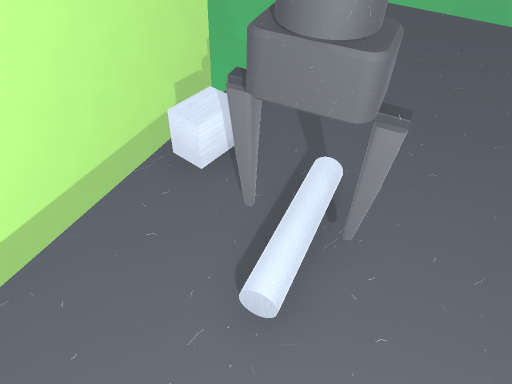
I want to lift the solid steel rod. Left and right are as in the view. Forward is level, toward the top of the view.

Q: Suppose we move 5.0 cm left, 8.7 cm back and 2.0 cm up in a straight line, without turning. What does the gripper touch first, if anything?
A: Nothing
